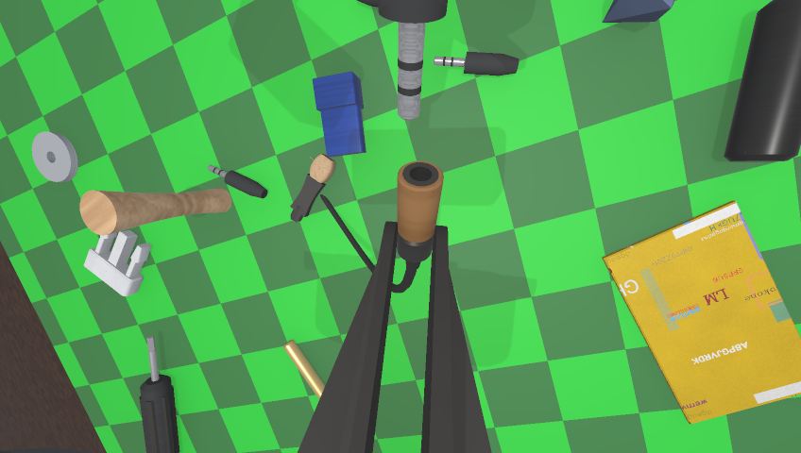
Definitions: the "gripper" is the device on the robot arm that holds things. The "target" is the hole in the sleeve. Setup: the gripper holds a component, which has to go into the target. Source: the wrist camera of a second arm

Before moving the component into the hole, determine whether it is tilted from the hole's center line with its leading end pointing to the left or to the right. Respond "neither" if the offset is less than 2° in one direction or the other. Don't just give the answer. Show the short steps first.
Leading end at (408, 116)
10 mm back along its center line: (410, 47)
If it were straight, that would be at (410, 47)
The difference has a component of 0.0 px to the right
At about 7.38 px/mm, that's 0.0 / 7.38 = 0.0 mm
Its back end leans asin(0.0 / 10) = 0° that way
Answer: neither
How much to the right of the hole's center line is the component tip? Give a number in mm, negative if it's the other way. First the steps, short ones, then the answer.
Leading end at (408, 116), hole at (420, 173)
Gap along the axis ≈ 9.5 mm
Pushed straight in, it lands at (406, 163)
Its miss has a component of 14.7 px to the left
Scale that way ≈ 5.45 px/mm
Offset = 14.7 / 5.45 = 2.7 mm
Answer: -2.7
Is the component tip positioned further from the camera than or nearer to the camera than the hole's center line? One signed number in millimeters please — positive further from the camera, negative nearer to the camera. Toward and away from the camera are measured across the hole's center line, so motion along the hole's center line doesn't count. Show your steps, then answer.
Leading end at (408, 116), hole at (420, 173)
Gap along the axis ≈ 9.5 mm
Pushed straight in, it lands at (406, 163)
Its miss has a component of 9.2 px further from the camera
Scale that way ≈ 3.5 px/mm
Offset = 9.2 / 3.5 = 2.6 mm
Answer: 2.6
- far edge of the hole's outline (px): (420, 166)
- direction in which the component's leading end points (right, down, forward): [-0.01, 0.62, 0.78]
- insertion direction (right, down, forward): [-0.01, 0.62, 0.78]
